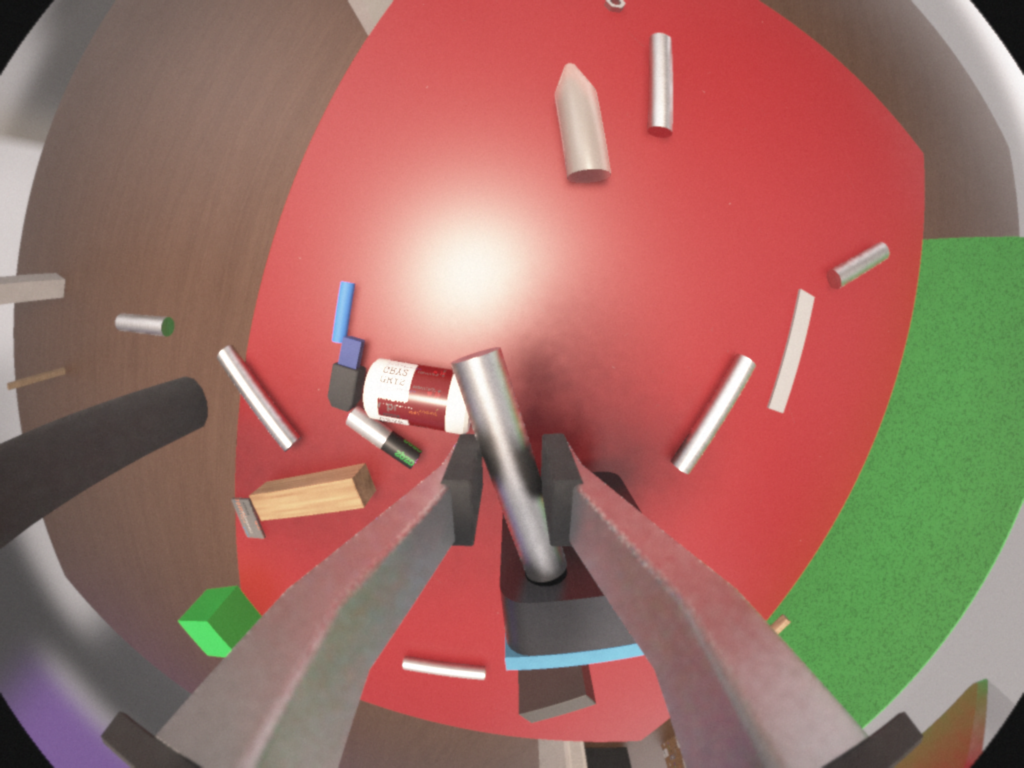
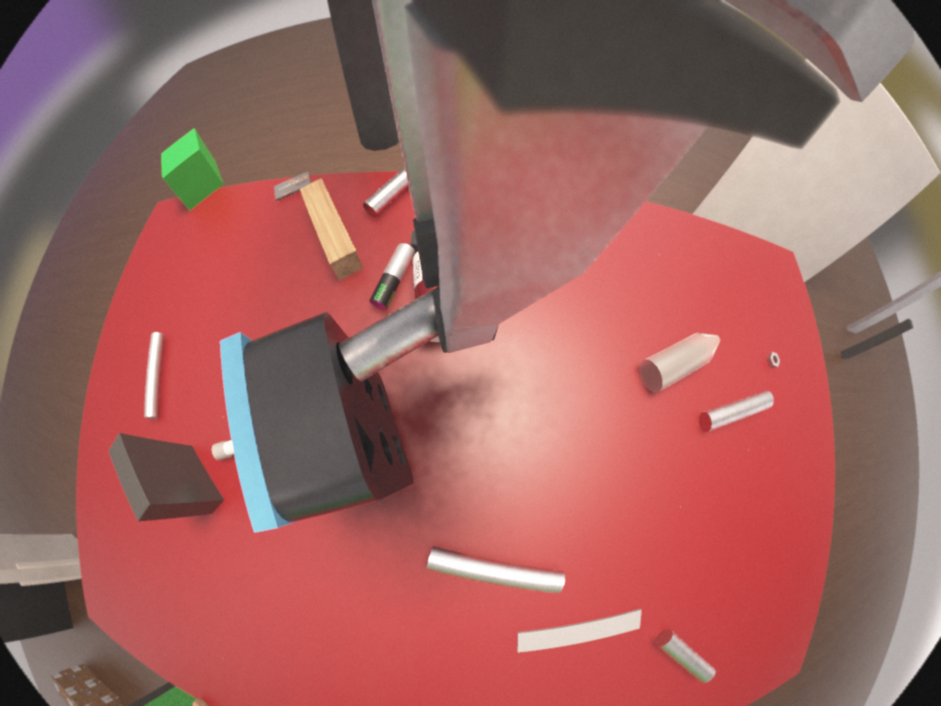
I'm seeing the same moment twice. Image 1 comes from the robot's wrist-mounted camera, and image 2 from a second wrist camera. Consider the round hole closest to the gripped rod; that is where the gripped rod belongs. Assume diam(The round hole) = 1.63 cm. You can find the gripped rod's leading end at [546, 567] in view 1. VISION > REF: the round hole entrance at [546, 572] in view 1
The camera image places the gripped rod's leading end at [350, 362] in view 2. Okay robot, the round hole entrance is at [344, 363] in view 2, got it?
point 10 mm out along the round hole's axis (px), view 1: [545, 552]
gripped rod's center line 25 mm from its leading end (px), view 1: [528, 516]
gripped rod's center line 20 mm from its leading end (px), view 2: [397, 334]
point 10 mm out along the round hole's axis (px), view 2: [370, 354]
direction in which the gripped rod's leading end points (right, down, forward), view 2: [-0.84, 0.51, -0.19]
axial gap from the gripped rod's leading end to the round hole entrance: 1.9 mm
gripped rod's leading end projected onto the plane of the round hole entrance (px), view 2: [345, 364]
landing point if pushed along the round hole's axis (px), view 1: [546, 571]
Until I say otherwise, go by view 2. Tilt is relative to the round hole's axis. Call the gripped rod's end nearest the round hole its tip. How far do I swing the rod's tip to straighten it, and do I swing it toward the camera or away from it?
4°, away from the camera
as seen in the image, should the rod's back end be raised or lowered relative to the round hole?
it should be lowered.
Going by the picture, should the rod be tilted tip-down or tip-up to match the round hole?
tip-up
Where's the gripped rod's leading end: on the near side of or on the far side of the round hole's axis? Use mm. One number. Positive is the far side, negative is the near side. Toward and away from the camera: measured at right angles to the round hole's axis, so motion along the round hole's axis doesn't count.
0.7
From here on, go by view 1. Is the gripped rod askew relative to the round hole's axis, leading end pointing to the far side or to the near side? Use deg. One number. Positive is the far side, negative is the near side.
1
